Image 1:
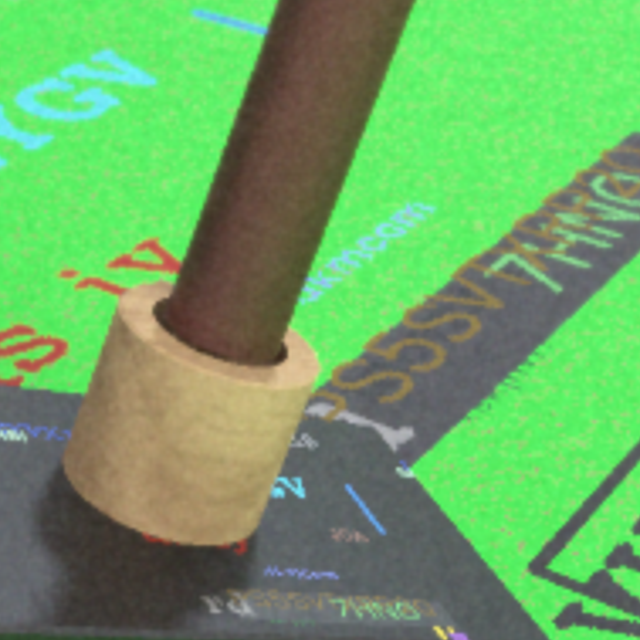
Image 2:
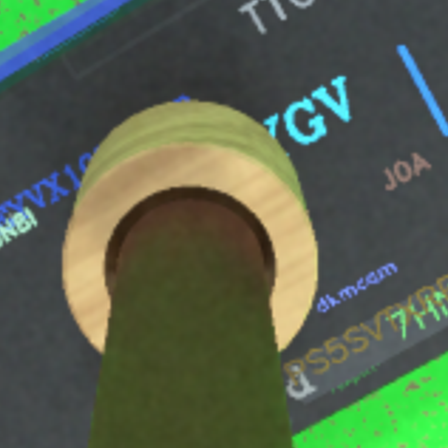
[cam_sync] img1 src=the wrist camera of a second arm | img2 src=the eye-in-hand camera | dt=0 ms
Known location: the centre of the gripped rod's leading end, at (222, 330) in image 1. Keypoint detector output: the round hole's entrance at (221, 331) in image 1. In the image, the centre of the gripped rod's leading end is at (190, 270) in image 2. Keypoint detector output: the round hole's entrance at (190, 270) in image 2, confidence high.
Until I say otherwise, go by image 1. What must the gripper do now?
It's lined up and straight, so push it straight in.
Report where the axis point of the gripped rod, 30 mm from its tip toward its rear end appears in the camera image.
(316, 79)
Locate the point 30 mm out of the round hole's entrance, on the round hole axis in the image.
(315, 80)
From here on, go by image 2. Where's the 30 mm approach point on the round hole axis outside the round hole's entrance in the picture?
(189, 393)
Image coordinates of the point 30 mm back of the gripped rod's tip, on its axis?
(190, 394)
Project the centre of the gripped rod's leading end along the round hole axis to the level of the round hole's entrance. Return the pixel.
(190, 270)
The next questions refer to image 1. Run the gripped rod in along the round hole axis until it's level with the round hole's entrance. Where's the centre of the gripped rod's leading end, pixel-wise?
(221, 331)
